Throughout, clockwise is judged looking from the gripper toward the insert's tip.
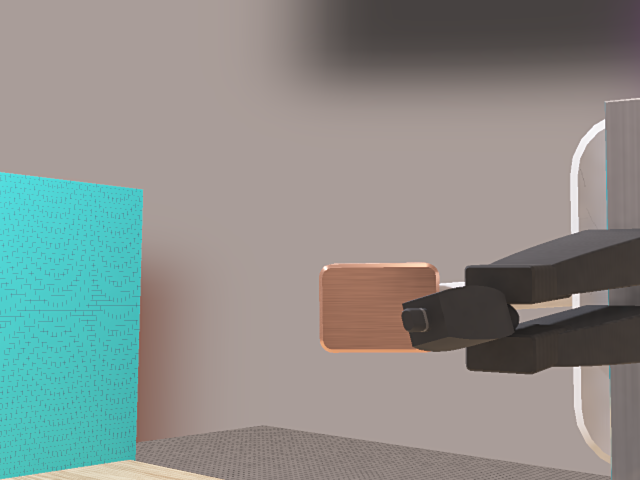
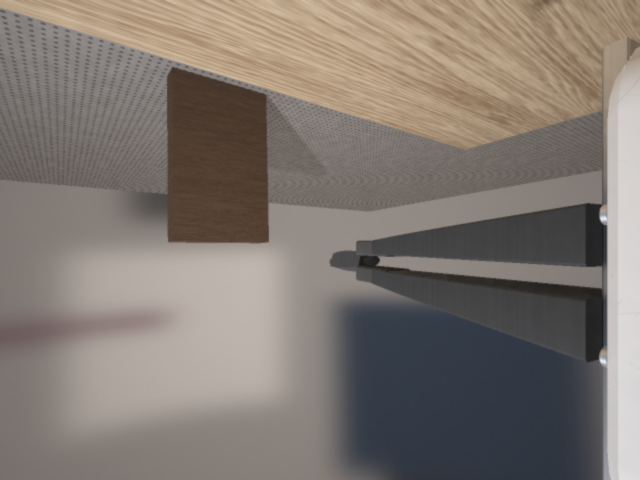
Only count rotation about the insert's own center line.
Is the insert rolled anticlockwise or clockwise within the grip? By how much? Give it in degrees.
16.3 degrees clockwise
